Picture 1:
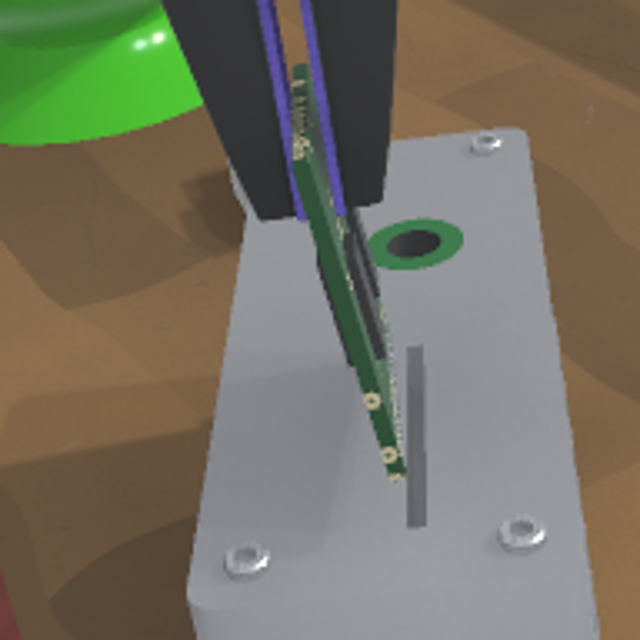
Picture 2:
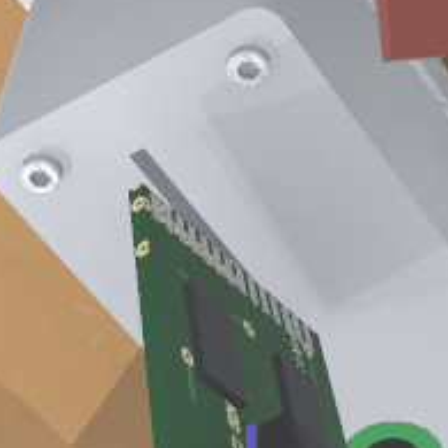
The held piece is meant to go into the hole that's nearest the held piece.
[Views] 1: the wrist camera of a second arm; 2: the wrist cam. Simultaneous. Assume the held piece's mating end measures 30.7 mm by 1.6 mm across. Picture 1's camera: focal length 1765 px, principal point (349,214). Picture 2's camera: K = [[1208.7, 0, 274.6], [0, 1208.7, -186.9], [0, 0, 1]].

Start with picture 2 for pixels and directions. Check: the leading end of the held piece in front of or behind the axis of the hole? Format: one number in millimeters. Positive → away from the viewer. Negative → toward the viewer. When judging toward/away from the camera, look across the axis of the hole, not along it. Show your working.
Picture 2: leading end at (227,265), hole at (218,249)
Picture 1: leading end at (391,404), hole at (415,430)
Let g be the gap along the axis, d the offset away from picture 2's camera, and s the offset to the right in picture 2
s ≈ 1.1 mm
In picture 2 it looks 1.5 mm out along the axis: 0.69 g + 0.72 d = 1.5
In picture 1 it looks -2.0 mm across the axis (right is positive): 0.64 d - 0.77 s = -2.0
Solving: g = 4.1 mm, d = -1.8 mm
Answer: -1.8

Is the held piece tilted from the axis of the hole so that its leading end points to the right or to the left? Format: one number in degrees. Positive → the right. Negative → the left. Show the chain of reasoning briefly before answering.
Leading end at (227,265)
10 mm back along its center line: (242,343)
If it were straight, that would be at (224,342)
The difference has a component of 18.5 px to the right
At about 10.35 px/mm, that's 18.5 / 10.35 = 1.8 mm
Its back end leans asin(1.8 / 10) = 10° that way, so its leading end points to the left
Answer: -10

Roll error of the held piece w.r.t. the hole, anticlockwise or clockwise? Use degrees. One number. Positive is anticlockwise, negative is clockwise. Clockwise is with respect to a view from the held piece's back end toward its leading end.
5

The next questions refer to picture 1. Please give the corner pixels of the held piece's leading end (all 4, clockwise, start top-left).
(377,340), (391,336), (408,478), (391,483)

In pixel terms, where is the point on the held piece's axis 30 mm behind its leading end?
(305,129)

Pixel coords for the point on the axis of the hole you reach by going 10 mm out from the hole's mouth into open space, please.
(403,347)

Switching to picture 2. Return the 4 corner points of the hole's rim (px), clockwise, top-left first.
(128,155), (144,147), (300,336), (286,342)

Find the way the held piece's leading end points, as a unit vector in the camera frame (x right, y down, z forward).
[-0.18, -0.42, 0.89]

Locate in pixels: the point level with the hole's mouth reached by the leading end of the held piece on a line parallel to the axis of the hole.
(229,237)

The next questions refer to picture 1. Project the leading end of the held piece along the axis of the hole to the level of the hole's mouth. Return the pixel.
(396,436)

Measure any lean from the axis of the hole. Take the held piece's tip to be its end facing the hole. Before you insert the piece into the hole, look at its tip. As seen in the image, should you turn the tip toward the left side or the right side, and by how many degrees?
The left side, 7 degrees

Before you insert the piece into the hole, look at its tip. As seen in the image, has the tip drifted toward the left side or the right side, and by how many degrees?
The right side, 7 degrees
